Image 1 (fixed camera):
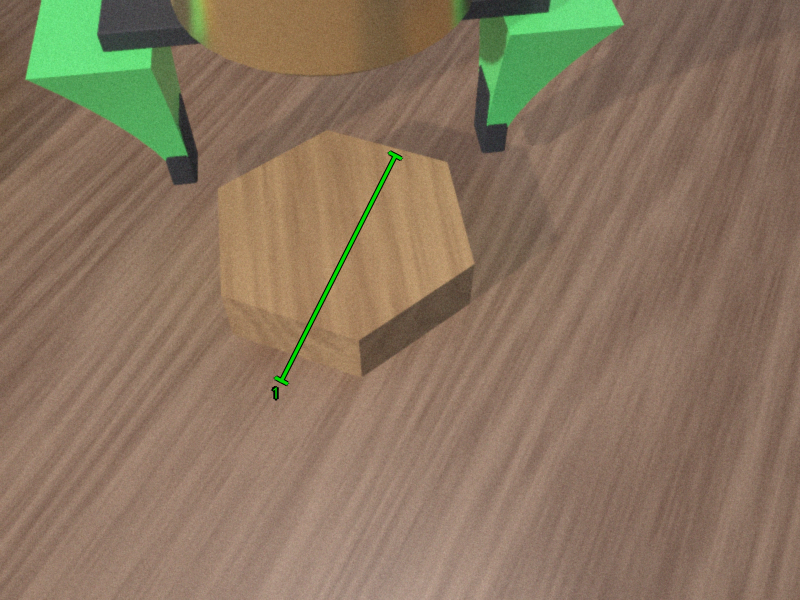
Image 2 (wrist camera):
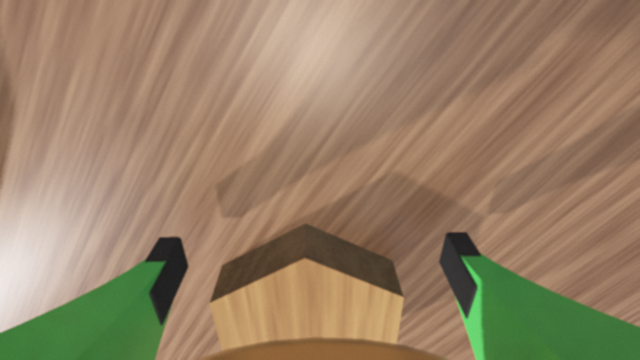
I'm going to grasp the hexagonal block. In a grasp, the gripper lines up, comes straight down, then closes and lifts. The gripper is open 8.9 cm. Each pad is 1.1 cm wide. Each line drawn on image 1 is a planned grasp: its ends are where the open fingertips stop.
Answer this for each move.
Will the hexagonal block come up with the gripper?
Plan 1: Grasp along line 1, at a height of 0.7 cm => Yes.
